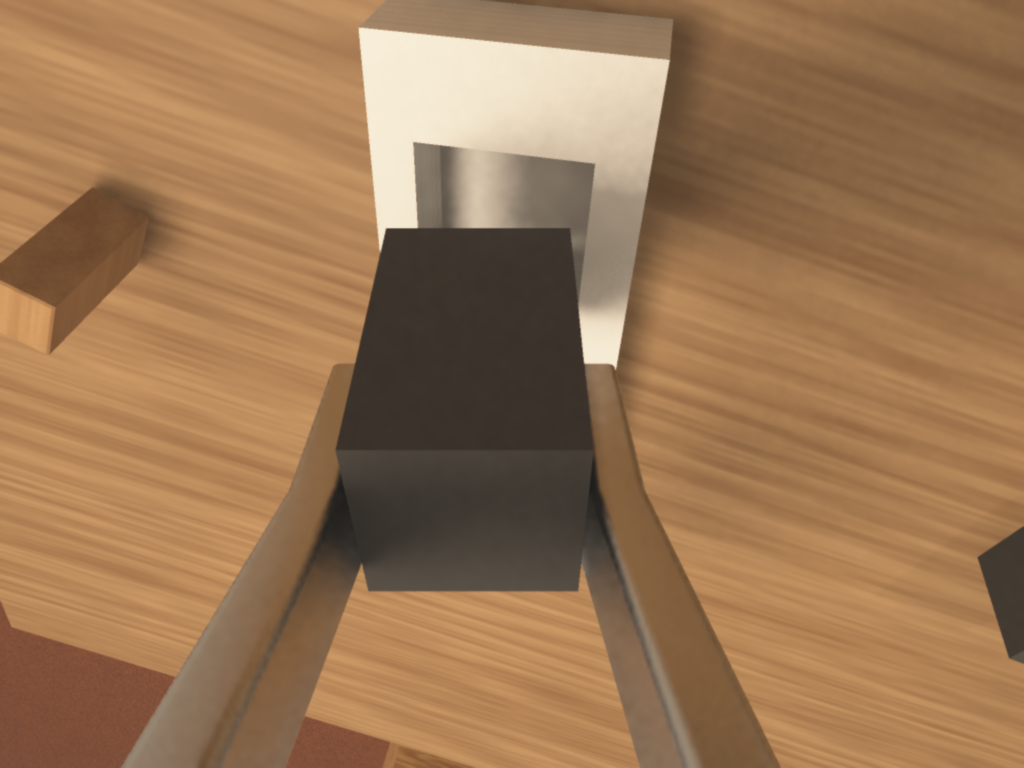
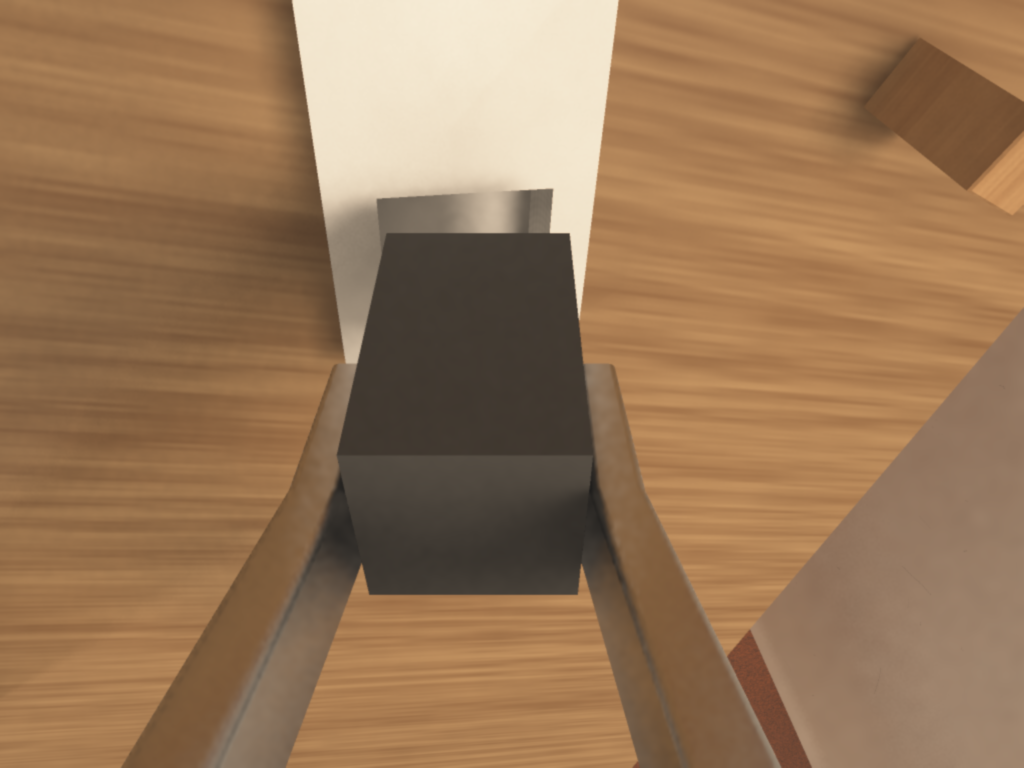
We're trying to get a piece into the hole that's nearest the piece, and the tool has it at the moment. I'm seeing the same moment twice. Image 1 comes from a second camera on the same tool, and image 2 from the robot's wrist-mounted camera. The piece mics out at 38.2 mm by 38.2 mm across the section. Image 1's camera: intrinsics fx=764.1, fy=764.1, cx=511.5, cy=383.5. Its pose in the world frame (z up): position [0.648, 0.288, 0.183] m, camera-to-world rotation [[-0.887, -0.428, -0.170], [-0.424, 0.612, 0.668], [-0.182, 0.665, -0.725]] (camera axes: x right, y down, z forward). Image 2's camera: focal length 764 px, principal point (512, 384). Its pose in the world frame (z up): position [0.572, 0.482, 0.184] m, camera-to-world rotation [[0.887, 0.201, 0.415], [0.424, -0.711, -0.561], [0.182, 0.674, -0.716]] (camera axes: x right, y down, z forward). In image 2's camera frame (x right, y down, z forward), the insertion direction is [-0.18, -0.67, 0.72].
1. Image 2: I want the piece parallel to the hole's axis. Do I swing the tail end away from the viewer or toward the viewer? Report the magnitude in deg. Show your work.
If it were straight, the piece would be seen about 38° from end-on
It's seen about 37° from end-on
Its tail end leans 38 - 37 = 1° toward the viewer, so its tip points away from the viewer
Answer: 1° away
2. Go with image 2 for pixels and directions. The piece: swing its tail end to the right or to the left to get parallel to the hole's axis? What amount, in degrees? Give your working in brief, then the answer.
Tip at (480, 306)
50 mm back along its center line: (472, 477)
If it were straight, that would be at (523, 474)
The difference has a component of 50.1 px to the left
At about 5.62 px/mm, that's 50.1 / 5.62 = 8.9 mm
Its tail end leans asin(8.9 / 50) = 10° that way, so its tip points to the right
Answer: 10° right
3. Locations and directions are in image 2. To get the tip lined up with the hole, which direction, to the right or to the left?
left
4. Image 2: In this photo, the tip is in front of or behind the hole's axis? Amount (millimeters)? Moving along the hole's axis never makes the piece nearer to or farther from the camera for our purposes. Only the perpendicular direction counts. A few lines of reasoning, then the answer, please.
Image 2: tip at (480, 306), hole at (466, 267)
Image 1: tip at (480, 302), hole at (500, 233)
Let g be the gap along the axis, d the offset away from image 2's camera, and s the offset to the right in image 2
s ≈ 1.0 mm
In image 2 it looks 9.1 mm out along the axis: 0.57 g + 0.82 d = 9.1
In image 1 it looks 15.9 mm out along the axis: 0.55 g - 0.74 d + 0.39 s = 15.9
Solving: g = 22.3 mm, d = -4.4 mm
Answer: 4.4 mm in front
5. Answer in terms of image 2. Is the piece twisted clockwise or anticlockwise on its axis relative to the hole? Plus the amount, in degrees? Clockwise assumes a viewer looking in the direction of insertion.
2° anticlockwise
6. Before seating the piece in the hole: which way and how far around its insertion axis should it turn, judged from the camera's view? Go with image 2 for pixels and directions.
clockwise 2°
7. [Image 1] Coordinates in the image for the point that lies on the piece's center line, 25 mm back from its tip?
(476, 377)
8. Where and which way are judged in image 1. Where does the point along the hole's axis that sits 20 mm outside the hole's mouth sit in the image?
(483, 279)
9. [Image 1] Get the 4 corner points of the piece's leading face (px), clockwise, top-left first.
(385, 228), (570, 228), (562, 366), (403, 366)
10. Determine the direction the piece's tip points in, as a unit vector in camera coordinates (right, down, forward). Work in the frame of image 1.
[0.00, -0.68, 0.73]
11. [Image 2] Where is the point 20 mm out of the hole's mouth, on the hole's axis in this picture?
(478, 316)
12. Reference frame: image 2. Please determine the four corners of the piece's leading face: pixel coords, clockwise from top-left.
(386, 232), (569, 232), (561, 369), (404, 369)
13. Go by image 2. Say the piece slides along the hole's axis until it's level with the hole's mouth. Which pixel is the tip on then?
(467, 252)
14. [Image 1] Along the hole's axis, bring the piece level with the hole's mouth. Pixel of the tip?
(499, 249)
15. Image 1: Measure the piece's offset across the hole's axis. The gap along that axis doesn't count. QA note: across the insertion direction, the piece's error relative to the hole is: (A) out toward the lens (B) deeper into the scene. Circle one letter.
B
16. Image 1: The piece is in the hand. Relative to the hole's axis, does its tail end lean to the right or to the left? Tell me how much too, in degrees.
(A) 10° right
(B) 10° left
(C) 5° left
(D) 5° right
A
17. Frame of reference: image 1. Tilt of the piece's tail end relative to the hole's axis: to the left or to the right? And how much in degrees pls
10° right
